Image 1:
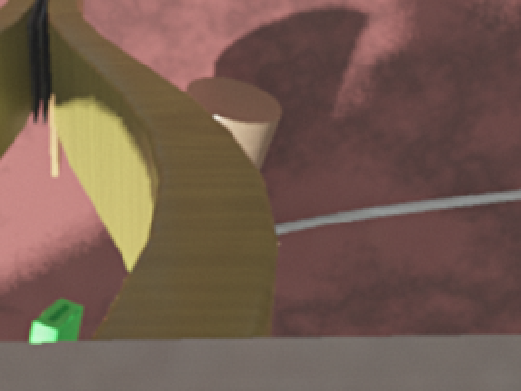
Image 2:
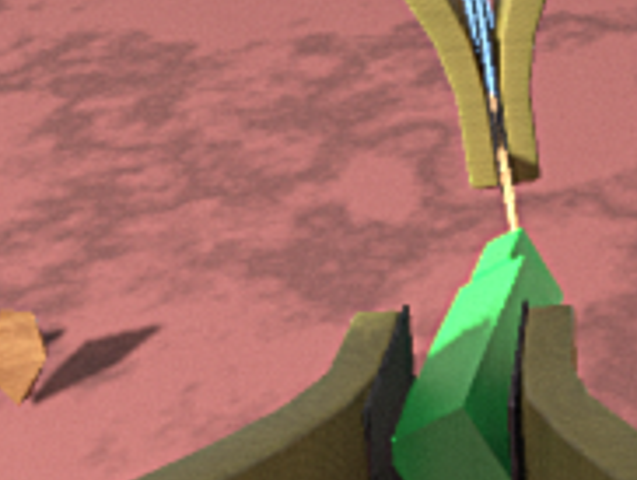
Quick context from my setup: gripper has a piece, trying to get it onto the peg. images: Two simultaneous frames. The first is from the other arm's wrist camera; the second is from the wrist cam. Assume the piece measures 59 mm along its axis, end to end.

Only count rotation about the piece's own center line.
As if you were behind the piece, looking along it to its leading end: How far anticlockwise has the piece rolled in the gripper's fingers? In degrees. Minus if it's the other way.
28
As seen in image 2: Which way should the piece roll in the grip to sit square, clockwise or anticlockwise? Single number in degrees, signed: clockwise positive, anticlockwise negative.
28
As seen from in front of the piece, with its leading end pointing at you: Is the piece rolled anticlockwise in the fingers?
No
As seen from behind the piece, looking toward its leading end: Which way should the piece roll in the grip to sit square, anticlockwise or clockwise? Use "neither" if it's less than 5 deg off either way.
Clockwise
